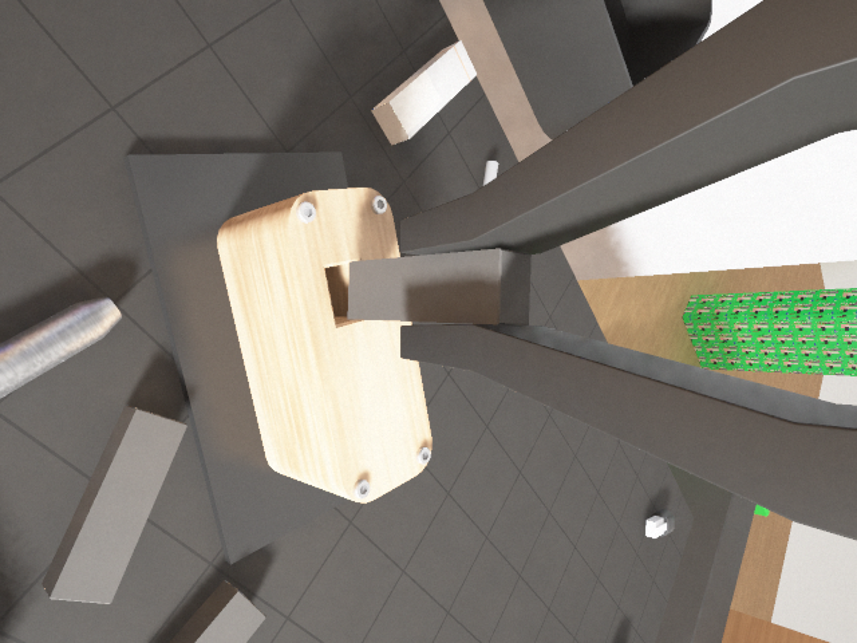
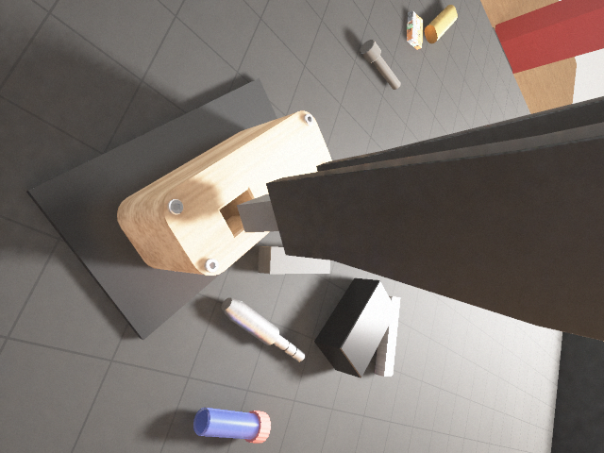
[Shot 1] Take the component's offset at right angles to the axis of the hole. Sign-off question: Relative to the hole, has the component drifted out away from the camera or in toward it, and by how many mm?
In toward the camera, 1.0 mm

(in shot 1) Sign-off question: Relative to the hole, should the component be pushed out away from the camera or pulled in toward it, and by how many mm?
Out away from the camera, 1.0 mm

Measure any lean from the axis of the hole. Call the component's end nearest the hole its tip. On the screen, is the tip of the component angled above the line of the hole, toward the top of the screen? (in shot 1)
Yes

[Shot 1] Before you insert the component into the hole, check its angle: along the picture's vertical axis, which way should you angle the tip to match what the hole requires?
Down

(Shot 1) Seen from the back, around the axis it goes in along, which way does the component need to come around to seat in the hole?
Counterclockwise

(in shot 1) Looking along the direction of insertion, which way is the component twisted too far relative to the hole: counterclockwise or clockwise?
clockwise
